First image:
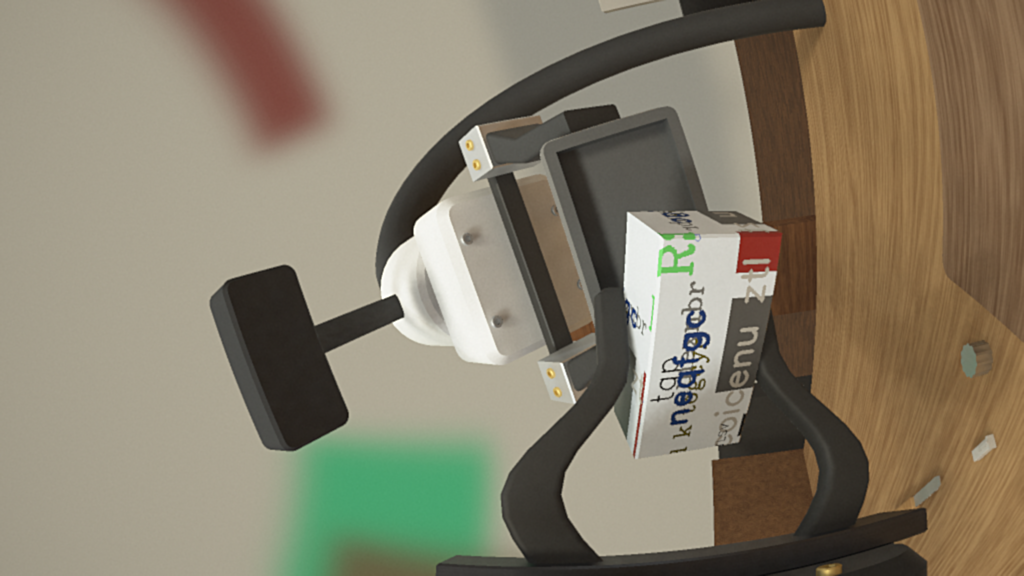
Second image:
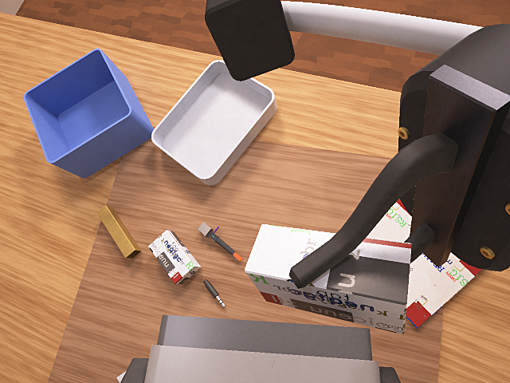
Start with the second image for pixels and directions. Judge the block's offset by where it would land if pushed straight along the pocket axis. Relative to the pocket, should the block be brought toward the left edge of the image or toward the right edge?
It should be brought toward the left edge.
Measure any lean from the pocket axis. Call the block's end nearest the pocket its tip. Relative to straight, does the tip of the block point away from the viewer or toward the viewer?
toward
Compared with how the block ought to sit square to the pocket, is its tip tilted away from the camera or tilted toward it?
Toward it
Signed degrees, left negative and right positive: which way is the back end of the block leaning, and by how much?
+15°
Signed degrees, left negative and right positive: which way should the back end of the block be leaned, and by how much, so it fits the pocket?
-15°
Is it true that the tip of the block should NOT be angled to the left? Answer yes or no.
yes
